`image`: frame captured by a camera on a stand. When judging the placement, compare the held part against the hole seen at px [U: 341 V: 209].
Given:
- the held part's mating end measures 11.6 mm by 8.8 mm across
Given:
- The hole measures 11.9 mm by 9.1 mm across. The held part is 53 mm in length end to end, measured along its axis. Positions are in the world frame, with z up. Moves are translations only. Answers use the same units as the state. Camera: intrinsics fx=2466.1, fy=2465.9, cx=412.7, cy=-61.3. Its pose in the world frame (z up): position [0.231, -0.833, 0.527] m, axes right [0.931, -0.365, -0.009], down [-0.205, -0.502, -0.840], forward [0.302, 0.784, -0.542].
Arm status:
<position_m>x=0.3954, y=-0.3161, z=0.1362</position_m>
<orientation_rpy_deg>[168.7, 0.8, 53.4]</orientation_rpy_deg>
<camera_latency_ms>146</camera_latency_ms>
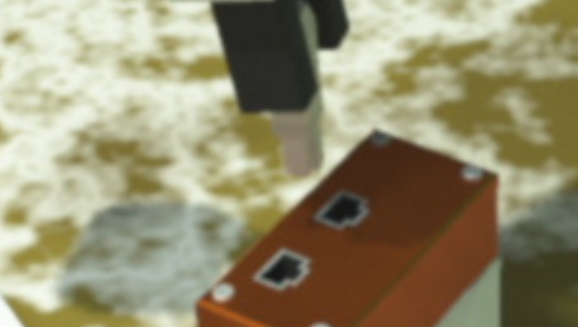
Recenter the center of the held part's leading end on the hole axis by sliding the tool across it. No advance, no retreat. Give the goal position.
x=0.4026, y=-0.3265, z=0.1362
